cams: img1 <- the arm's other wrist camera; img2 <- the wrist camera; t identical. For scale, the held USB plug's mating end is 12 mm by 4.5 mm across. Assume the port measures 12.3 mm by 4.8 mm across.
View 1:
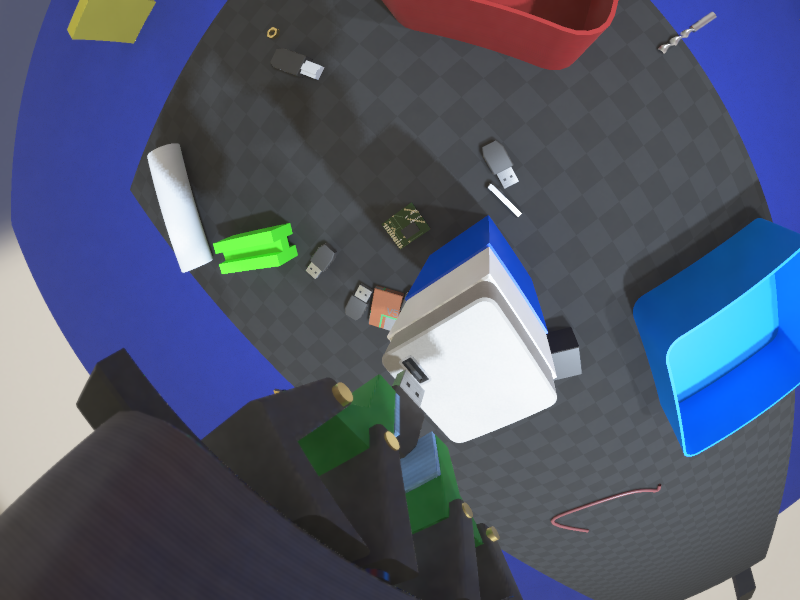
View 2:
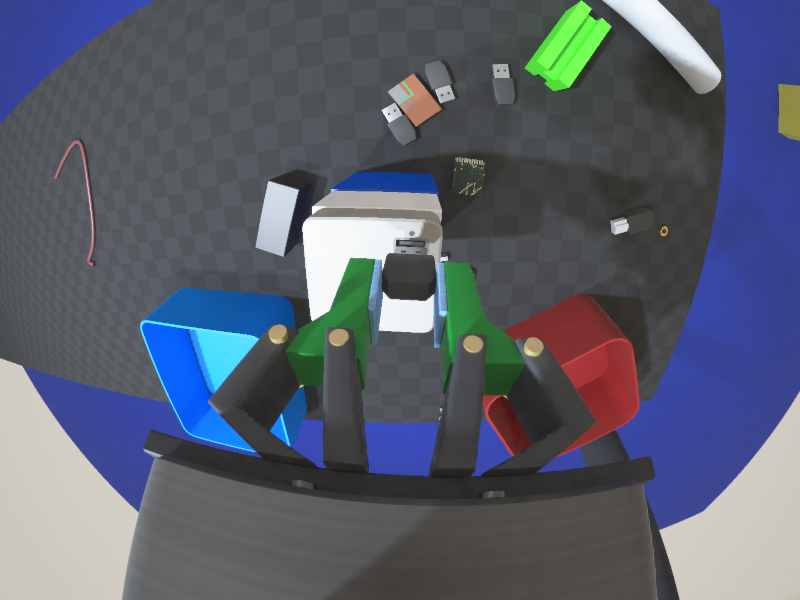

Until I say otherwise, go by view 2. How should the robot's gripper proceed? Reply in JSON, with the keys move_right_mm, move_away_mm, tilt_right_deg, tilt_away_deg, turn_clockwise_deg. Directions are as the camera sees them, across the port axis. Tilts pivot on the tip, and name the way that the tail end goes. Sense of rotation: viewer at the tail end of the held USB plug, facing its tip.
{"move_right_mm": 0.0, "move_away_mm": 0.0, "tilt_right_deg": 0, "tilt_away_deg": 0, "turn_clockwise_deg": 0}
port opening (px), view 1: (415, 370)
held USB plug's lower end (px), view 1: (411, 382)
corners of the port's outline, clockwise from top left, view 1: (401, 362), (410, 357), (429, 379), (419, 383)
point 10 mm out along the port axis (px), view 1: (409, 386)
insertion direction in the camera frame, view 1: [0.24, -0.40, 0.88]
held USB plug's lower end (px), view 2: (410, 252)
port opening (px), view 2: (411, 245)
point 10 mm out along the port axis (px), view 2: (410, 254)
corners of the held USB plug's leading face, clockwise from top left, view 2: (395, 246), (427, 247), (426, 258), (394, 257)
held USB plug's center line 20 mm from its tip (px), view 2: (409, 273)
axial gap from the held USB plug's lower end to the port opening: 7 mm
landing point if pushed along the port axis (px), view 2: (411, 245)
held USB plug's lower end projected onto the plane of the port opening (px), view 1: (415, 370)
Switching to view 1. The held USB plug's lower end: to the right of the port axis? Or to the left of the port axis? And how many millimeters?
0 mm
